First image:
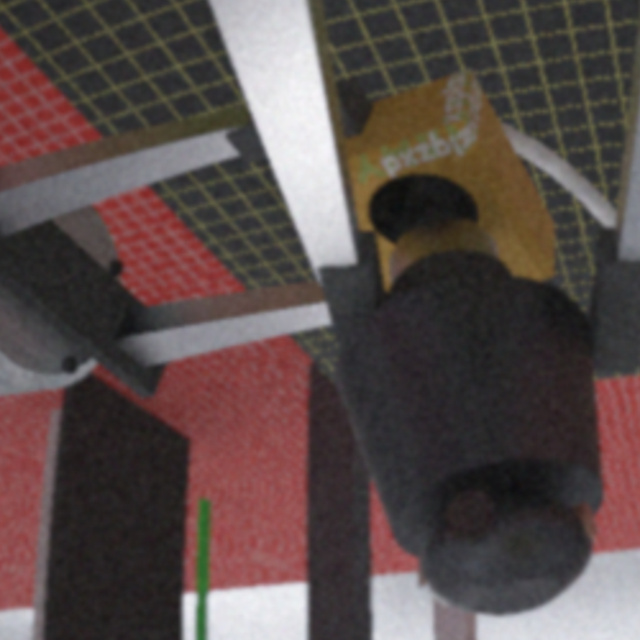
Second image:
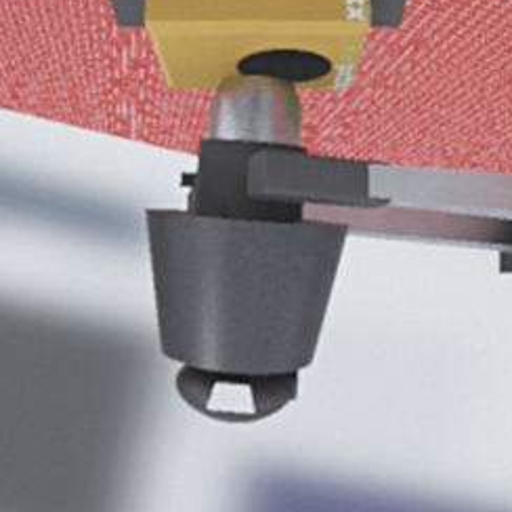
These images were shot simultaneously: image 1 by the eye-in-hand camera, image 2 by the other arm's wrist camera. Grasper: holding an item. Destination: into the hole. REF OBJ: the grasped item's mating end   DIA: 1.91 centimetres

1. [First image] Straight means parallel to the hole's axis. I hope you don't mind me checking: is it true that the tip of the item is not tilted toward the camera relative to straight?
Yes

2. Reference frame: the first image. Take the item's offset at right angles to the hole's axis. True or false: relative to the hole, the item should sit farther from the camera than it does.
False

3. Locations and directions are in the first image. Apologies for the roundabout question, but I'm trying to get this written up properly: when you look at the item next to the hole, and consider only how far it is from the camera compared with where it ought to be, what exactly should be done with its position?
Move it closer to the camera

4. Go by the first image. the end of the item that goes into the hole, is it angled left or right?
left

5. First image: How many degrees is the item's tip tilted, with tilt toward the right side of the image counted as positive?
-12°

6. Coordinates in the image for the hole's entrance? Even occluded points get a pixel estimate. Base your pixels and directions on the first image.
(423,214)

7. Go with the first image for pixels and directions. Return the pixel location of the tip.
(439,243)

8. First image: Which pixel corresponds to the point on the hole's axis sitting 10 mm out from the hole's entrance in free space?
(418,255)

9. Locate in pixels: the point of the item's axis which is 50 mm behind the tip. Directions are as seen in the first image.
(492,484)

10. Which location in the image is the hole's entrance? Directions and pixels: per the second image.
(284,67)

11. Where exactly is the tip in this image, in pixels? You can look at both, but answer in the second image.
(258,81)

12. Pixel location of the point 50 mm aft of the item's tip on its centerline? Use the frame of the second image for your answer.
(239,328)

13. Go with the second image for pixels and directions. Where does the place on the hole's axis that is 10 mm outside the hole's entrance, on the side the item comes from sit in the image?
(284,114)

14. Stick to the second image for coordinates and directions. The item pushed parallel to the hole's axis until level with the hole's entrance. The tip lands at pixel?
(258,68)

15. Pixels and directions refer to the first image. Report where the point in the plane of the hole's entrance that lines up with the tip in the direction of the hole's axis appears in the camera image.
(440,231)

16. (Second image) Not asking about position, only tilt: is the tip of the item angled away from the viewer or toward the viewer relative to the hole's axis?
toward
